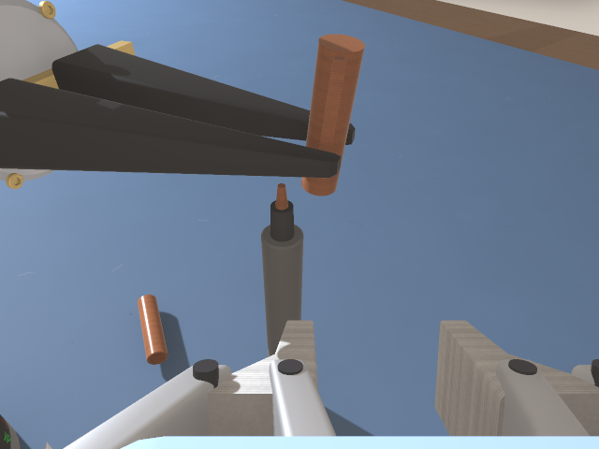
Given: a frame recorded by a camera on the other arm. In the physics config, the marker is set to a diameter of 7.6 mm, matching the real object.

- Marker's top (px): (281, 185)
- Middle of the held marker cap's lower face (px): (318, 185)
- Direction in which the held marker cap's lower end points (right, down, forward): [-0.09, 0.71, 0.69]
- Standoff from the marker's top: 1 mm
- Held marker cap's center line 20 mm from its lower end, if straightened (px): (322, 118)
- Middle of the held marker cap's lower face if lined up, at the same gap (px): (281, 183)
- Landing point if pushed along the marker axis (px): (318, 187)

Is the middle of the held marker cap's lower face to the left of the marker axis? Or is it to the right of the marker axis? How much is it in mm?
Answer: Right, 11 mm

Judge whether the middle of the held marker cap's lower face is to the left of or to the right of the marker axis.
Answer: Right

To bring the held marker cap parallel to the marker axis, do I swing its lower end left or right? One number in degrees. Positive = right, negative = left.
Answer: 4

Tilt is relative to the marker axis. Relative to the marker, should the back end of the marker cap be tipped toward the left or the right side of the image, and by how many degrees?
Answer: Toward the left side, 4 degrees

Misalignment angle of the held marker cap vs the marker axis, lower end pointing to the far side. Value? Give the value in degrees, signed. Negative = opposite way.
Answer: 5
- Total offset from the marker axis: 11 mm
